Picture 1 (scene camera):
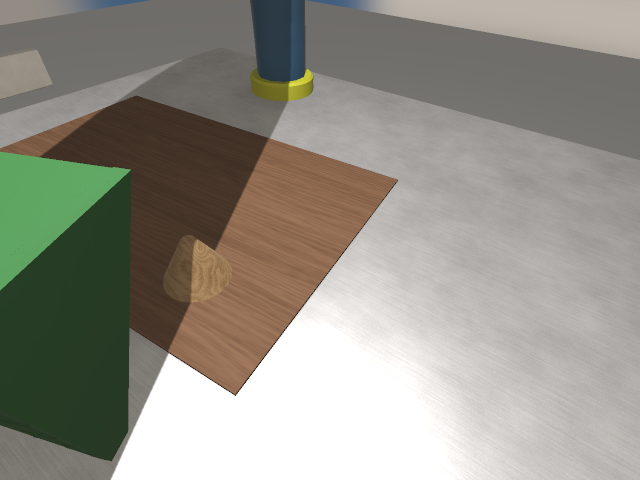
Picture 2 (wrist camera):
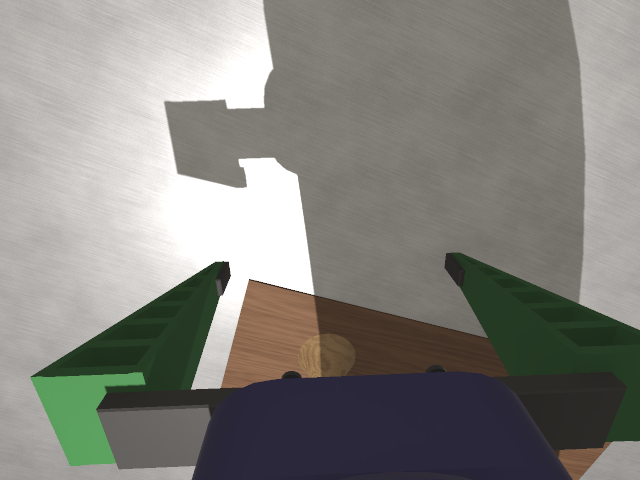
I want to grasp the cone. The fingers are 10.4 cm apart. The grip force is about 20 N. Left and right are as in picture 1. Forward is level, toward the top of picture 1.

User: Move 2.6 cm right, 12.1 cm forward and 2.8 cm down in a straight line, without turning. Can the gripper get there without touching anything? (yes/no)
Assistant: yes
